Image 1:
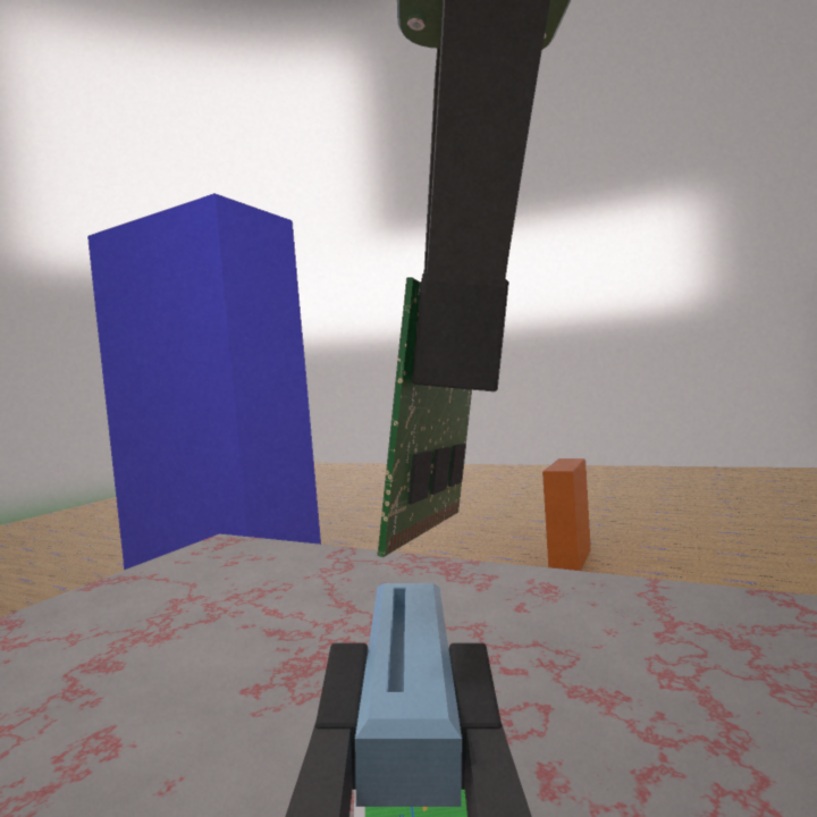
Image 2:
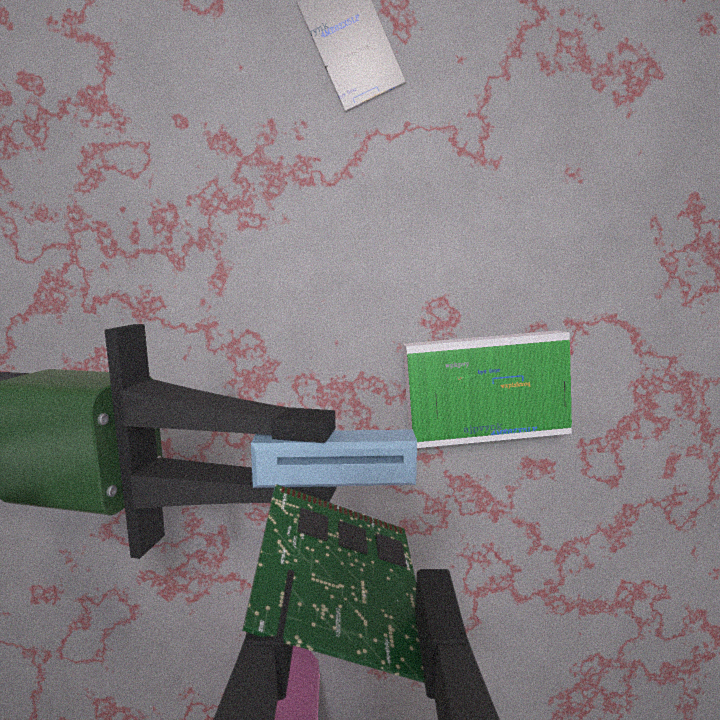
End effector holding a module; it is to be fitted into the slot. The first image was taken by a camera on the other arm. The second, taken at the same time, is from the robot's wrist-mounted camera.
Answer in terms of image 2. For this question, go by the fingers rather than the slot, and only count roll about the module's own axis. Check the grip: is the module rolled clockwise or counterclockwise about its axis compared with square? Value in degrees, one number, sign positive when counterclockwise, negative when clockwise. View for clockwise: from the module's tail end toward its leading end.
-24
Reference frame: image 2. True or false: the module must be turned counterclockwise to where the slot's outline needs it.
True
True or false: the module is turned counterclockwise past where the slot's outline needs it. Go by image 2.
False
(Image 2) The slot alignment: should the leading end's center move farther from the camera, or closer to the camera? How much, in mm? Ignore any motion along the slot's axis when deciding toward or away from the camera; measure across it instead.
6.9 mm closer
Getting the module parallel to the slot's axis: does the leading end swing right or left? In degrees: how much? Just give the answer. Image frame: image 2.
1° right
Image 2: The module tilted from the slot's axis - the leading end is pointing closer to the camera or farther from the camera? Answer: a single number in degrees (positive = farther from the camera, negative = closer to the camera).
-6
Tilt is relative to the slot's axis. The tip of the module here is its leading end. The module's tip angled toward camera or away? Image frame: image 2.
toward
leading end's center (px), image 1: x=424, y=530
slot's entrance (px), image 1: x=398, y=629
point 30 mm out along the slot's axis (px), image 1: x=398, y=516
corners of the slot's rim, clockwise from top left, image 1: x=394, y=587, x=405, y=587, x=403, y=691, x=387, y=691
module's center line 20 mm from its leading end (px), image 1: x=433, y=454
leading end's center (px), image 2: x=341, y=508
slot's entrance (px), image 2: x=340, y=460
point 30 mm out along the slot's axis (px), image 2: x=339, y=496
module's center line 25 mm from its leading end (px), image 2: x=341, y=556
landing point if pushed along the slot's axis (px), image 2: x=341, y=476
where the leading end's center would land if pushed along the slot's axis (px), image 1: x=424, y=628
